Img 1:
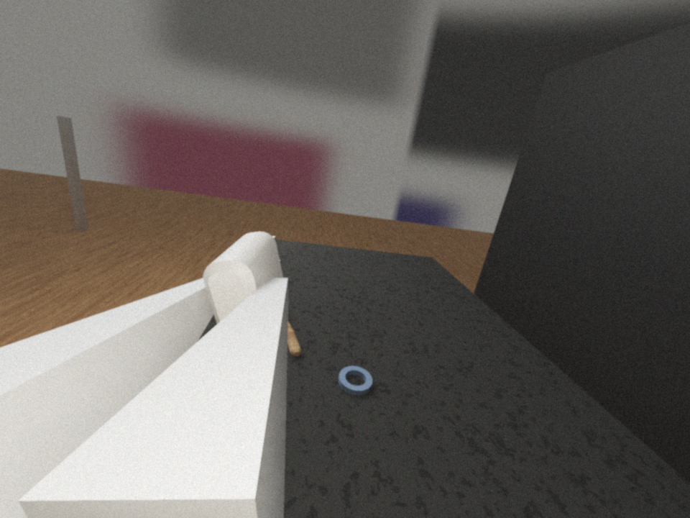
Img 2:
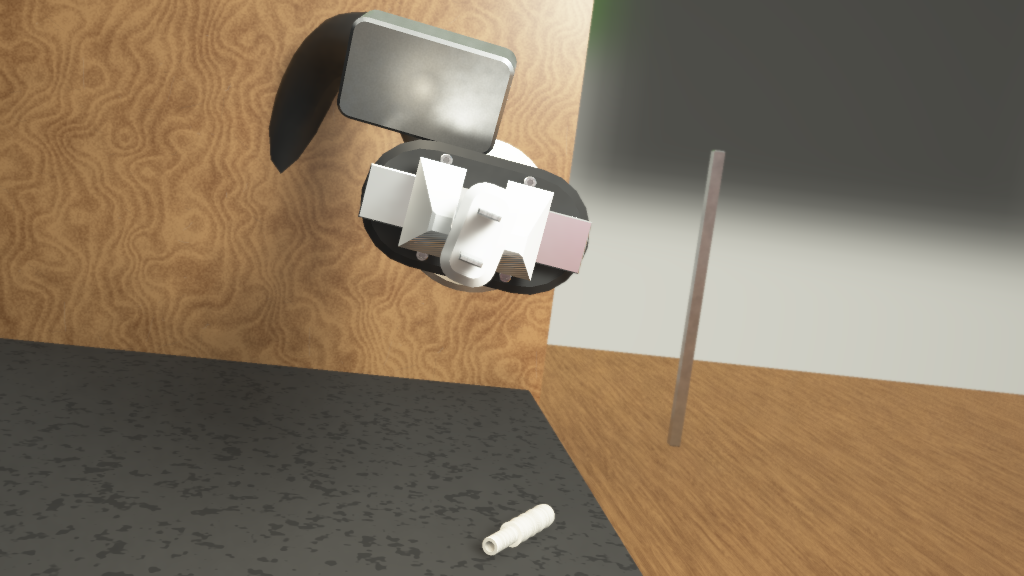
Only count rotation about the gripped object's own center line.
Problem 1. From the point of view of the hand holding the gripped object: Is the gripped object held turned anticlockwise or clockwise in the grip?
Anticlockwise
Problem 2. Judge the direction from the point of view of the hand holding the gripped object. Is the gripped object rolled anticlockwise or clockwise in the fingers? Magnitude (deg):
7° anticlockwise
